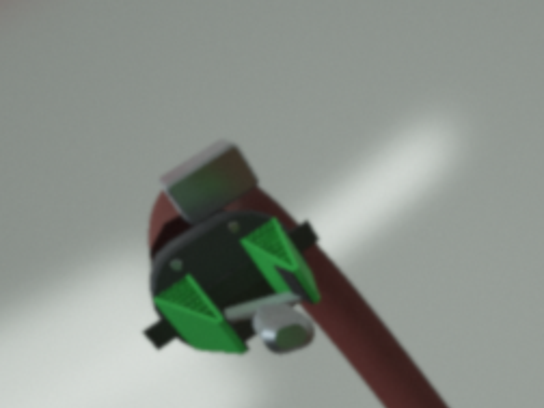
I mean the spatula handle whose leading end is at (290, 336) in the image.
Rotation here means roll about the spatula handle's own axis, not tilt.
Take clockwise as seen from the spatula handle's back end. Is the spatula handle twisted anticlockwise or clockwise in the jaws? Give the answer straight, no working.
anticlockwise
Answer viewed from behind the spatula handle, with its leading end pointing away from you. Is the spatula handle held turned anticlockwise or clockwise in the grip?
anticlockwise
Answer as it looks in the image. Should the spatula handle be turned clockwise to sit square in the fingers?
no
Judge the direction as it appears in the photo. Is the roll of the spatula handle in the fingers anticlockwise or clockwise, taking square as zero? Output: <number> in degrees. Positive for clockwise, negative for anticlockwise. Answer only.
18
